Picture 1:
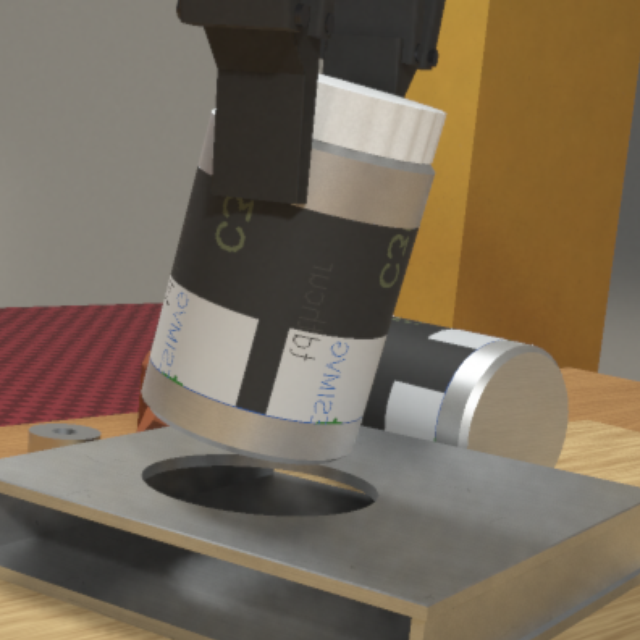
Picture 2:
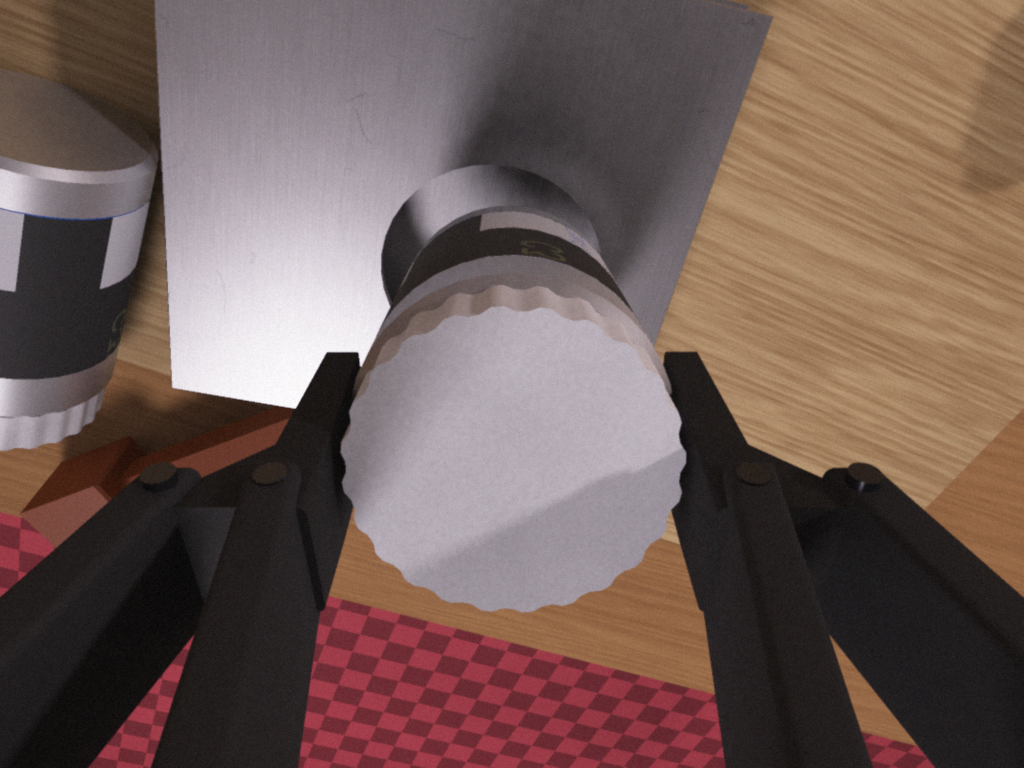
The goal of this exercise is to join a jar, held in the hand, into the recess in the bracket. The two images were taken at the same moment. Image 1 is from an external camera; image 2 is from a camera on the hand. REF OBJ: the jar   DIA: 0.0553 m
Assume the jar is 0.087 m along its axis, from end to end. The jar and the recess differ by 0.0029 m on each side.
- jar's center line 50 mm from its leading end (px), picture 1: (298, 233)
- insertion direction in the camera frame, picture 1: [-0.09, 0.98, 0.18]
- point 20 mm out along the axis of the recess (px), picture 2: (489, 308)
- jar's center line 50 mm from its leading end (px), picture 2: (510, 382)
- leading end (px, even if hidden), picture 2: (508, 311)
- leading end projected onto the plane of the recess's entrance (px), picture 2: (508, 285)

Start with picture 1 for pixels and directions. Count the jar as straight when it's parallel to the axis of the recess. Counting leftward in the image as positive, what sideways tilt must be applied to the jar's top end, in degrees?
10°

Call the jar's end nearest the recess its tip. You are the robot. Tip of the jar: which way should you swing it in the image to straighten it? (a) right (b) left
a
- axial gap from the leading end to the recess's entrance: 15.7 mm
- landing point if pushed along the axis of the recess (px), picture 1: (241, 484)
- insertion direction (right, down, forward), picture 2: [0.00, -0.54, 0.84]
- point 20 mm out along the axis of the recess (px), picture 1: (267, 406)

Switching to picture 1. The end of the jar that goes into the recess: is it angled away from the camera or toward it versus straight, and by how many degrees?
Away from the camera, 5°

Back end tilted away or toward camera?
toward
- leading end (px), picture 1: (246, 423)

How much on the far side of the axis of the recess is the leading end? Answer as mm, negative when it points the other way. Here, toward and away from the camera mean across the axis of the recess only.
-3.1
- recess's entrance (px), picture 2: (491, 275)
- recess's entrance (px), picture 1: (260, 482)

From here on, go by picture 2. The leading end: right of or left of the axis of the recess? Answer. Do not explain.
right

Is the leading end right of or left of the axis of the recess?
right
